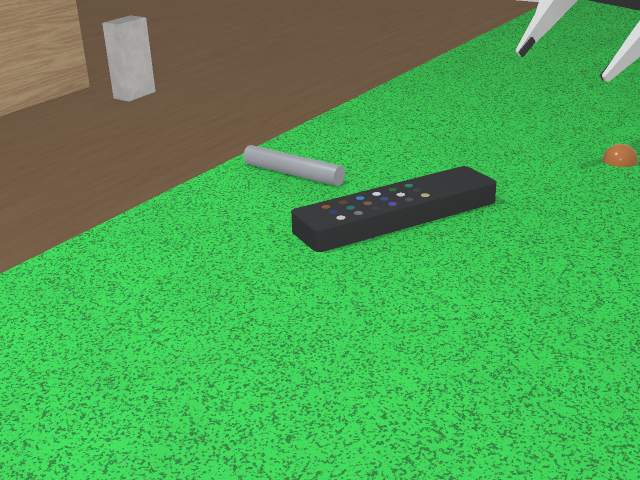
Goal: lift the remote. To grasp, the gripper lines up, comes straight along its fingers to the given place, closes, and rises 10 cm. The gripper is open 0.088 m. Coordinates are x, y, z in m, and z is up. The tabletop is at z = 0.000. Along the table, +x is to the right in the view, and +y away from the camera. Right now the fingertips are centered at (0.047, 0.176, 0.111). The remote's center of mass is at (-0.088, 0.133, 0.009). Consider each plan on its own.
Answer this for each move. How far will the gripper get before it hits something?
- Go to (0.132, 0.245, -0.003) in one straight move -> About 0.153 m
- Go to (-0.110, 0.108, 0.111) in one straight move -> All the way
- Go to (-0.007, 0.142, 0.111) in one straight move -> All the way
